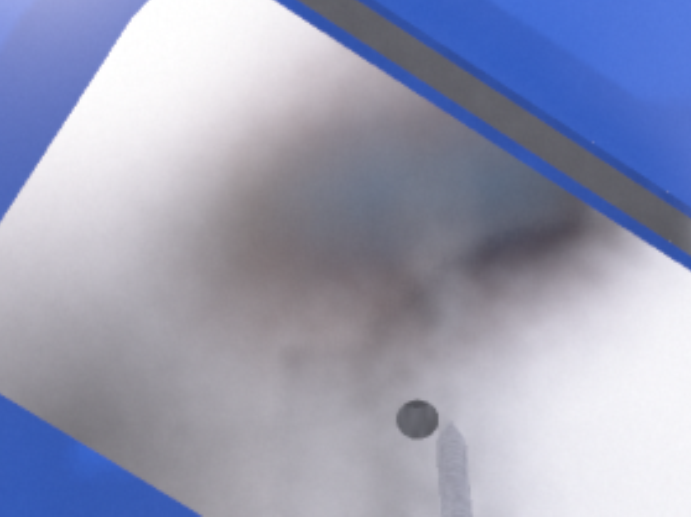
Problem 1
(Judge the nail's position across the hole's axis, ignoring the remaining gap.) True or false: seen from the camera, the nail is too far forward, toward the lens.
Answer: True

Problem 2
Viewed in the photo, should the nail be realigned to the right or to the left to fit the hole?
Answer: Left

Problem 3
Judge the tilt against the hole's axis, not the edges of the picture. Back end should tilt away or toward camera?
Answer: away
